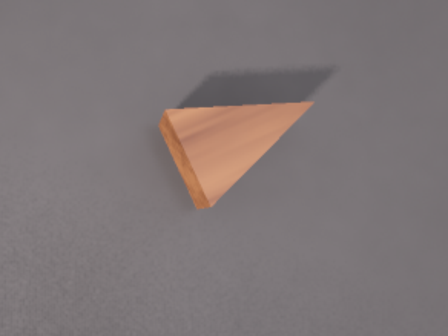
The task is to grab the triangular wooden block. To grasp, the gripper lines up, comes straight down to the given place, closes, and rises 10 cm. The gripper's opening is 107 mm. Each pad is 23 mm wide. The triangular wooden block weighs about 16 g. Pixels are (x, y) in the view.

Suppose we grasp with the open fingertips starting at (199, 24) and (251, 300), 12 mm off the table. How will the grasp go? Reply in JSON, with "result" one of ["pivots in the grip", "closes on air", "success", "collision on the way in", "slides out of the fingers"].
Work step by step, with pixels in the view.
Way in: clear.
The fingers overlap it by 16 mm from their tips.
Width at the pads: 34 mm
Once gripped, the pads press on it about 5° from head-on.
Weight: about 16 g
Center of mass: (221, 145), 2 mm horizontally from the middle of where it's gripped
The pads can hold that.
Answer: {"result": "success"}
